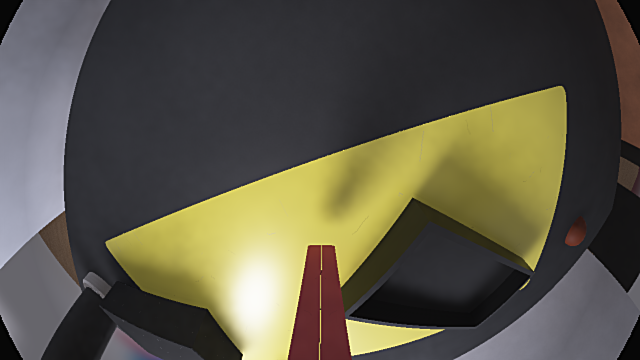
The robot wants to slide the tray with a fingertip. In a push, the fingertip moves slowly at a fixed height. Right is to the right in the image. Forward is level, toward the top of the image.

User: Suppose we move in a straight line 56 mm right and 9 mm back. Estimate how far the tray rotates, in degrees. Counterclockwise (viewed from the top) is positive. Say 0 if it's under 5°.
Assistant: -7
